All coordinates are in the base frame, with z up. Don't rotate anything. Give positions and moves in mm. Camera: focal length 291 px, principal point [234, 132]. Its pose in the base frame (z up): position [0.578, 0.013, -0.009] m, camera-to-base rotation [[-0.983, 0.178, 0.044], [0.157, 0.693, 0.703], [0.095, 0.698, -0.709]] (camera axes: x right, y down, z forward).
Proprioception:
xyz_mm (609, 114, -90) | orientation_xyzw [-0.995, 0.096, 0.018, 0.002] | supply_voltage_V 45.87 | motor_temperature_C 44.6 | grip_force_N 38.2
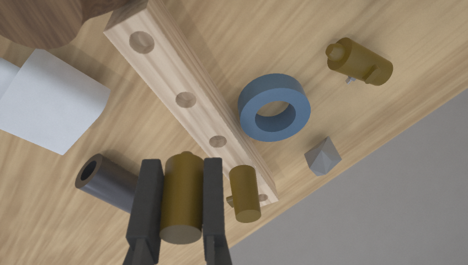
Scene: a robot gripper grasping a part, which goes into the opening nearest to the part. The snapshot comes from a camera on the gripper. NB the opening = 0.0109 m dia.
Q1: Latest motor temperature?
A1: 44.6 C
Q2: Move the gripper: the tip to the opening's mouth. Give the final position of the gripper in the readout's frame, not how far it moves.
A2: (607, 104, -120)
